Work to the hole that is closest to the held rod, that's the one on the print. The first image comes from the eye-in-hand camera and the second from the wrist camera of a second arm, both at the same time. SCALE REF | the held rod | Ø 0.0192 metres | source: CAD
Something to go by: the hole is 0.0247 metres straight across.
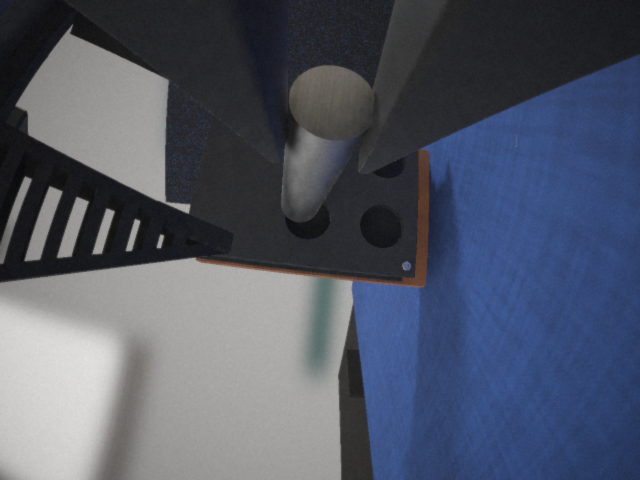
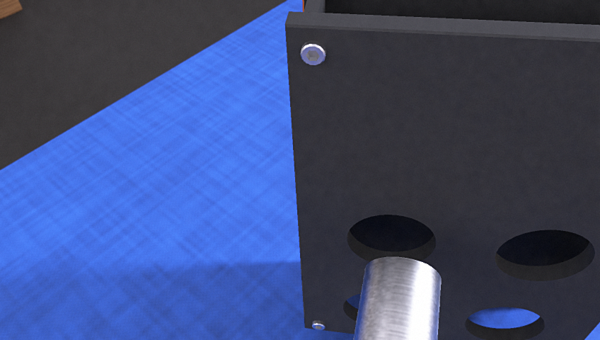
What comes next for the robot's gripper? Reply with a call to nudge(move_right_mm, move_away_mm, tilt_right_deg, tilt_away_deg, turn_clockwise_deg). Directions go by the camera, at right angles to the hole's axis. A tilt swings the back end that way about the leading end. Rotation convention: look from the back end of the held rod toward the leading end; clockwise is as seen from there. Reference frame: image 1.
nudge(4.0, -3.3, -5, 5, 0)
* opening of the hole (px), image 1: [307, 217]
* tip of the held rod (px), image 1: [300, 203]
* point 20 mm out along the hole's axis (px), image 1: [308, 205]
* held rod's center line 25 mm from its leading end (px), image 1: [304, 190]
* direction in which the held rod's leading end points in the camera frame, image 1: [-0.13, 0.11, 0.99]
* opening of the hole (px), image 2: [390, 241]
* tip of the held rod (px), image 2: [402, 275]
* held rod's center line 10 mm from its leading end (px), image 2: [398, 312]
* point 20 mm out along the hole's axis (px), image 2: [388, 306]
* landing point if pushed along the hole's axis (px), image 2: [402, 233]
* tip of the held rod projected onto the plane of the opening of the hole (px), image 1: [300, 211]
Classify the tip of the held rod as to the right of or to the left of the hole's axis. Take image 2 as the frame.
right
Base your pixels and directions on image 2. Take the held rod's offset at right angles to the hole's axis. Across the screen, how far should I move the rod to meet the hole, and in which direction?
3.2 mm to the left
